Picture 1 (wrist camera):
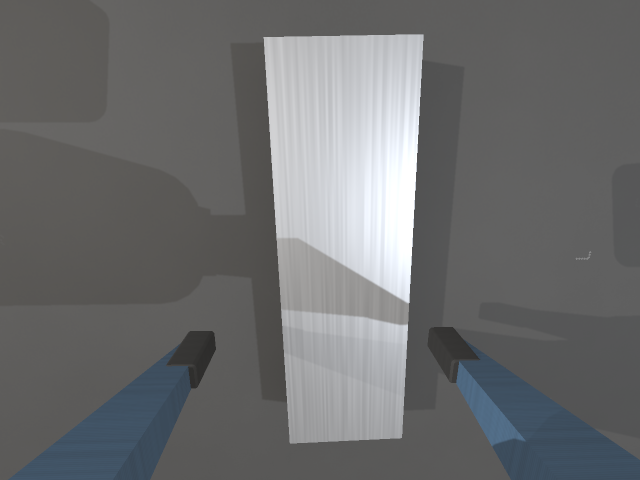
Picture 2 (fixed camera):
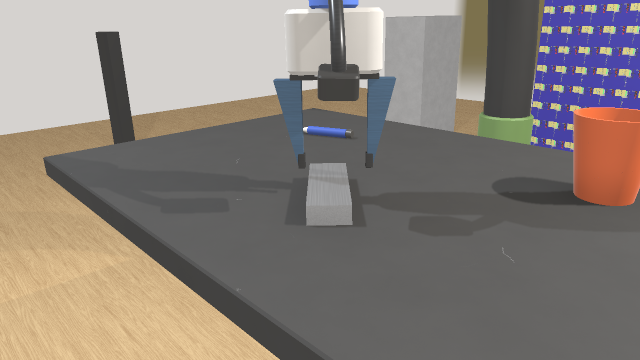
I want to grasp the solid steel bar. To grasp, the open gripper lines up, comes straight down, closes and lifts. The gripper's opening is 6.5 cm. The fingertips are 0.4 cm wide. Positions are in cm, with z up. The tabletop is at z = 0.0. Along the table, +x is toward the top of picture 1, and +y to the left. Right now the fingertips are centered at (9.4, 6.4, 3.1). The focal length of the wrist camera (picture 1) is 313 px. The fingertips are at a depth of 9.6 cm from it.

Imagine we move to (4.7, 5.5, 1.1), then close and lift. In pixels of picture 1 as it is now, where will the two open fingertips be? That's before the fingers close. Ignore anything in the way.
(262, 414) and (421, 411)

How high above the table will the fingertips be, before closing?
1.1 cm

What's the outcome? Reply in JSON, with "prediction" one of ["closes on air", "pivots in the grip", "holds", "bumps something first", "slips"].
{"prediction": "pivots in the grip"}

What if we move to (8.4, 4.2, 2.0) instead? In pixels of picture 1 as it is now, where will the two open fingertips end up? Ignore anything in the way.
(290, 347) and (474, 343)

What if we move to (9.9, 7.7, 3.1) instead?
(168, 326) and (385, 323)

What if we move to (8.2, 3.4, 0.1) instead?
(313, 325) and (470, 323)
